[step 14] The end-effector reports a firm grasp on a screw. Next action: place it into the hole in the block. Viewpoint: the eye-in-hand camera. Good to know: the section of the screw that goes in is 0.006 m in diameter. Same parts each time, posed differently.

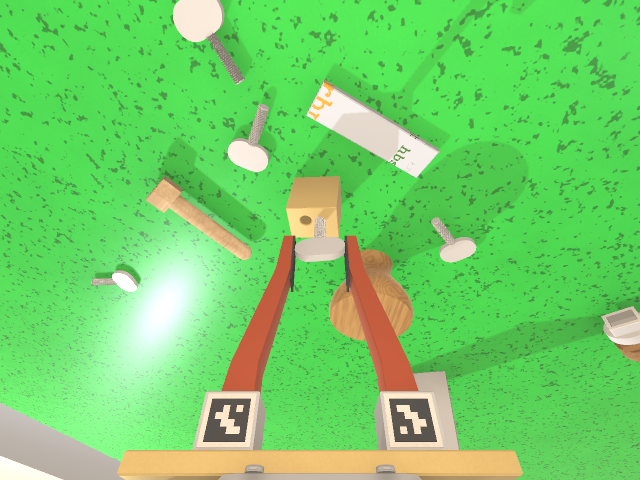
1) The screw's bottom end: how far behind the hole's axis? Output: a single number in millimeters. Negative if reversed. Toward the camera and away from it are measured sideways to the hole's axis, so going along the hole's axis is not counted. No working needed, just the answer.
-2.5
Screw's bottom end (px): x=319, y=221
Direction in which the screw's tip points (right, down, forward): [0.00, -0.47, 0.88]

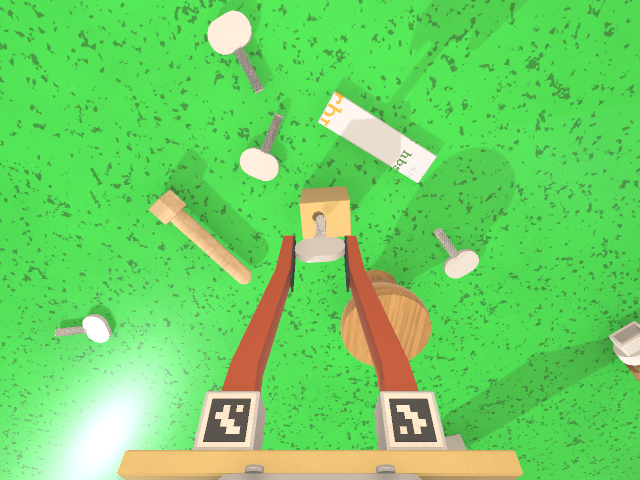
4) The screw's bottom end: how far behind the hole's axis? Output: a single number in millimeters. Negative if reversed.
0.1
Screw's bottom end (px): x=320, y=219
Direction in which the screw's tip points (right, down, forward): [0.02, -0.50, 0.86]

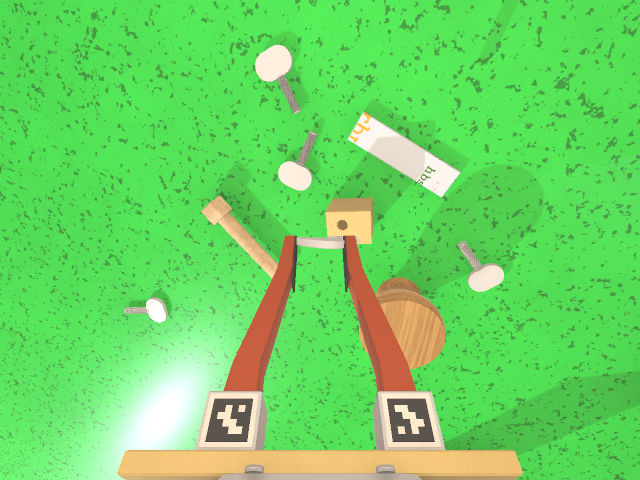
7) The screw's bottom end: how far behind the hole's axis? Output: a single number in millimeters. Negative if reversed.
-2.5
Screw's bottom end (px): x=354, y=241
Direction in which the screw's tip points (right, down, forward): [0.60, -0.02, 0.80]
